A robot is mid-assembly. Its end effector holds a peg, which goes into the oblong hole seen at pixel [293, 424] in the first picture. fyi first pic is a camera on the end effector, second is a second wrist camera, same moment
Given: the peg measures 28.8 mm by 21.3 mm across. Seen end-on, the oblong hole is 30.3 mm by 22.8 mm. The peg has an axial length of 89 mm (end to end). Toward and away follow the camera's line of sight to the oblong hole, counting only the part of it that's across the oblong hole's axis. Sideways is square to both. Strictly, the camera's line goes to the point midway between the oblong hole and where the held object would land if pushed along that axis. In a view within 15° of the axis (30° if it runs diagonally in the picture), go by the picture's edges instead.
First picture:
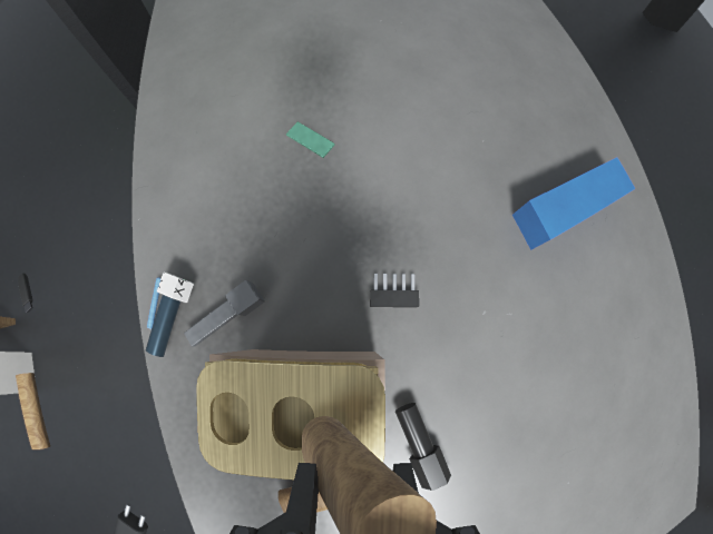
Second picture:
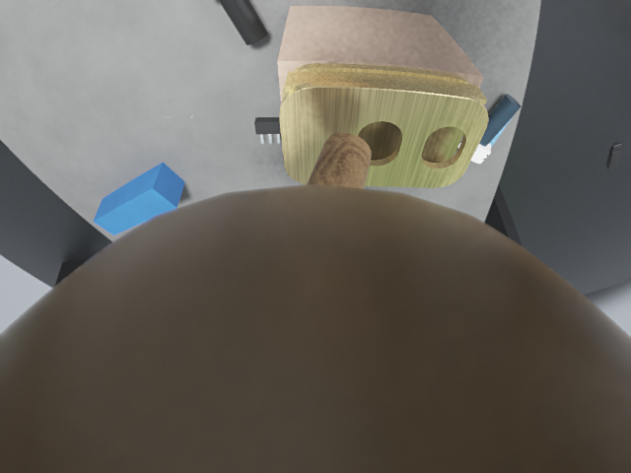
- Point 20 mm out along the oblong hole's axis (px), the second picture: (384, 174)
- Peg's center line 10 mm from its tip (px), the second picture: (341, 173)
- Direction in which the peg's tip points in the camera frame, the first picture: [-0.29, 0.18, 0.94]
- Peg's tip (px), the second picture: (346, 158)
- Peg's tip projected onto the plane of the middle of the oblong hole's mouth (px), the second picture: (344, 135)
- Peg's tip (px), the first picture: (324, 444)
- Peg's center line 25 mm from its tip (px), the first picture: (336, 462)
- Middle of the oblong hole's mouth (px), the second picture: (378, 145)
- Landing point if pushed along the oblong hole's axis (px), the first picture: (326, 435)
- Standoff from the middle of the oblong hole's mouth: 15.7 mm

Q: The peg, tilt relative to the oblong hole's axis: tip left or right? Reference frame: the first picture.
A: Left

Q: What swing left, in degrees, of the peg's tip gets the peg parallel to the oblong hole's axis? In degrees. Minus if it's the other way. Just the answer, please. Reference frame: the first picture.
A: -15

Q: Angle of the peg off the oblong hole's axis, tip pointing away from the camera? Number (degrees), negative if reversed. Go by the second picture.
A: 5

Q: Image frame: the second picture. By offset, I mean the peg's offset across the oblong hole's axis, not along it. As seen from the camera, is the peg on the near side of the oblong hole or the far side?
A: near

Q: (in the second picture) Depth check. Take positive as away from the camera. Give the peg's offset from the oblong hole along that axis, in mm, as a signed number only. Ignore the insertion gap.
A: -9.3
